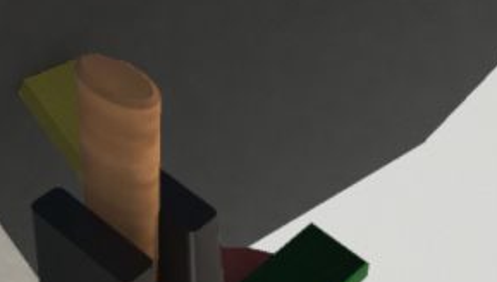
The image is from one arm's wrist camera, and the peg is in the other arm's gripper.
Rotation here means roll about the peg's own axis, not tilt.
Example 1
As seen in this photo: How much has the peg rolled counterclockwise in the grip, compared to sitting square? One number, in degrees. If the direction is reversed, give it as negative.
8
